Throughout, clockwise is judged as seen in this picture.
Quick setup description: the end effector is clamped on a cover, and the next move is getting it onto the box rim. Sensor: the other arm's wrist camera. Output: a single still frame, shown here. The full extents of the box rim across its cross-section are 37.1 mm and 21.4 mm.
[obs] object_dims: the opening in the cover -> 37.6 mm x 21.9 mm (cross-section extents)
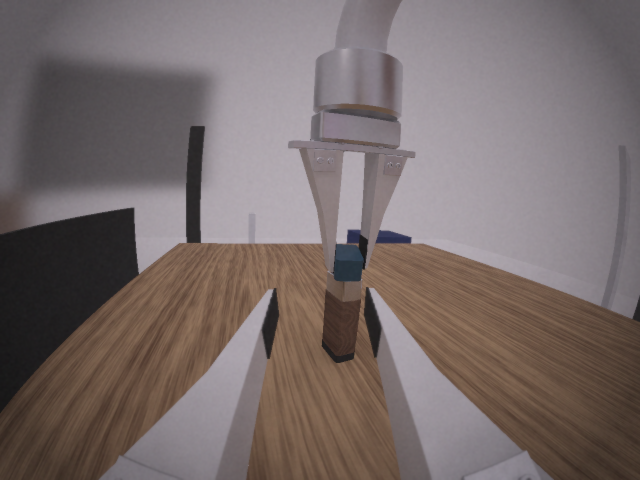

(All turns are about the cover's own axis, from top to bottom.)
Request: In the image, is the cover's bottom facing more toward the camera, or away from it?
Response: Away
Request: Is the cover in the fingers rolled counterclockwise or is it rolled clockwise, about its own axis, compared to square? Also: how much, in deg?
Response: Clockwise, 15.6 deg
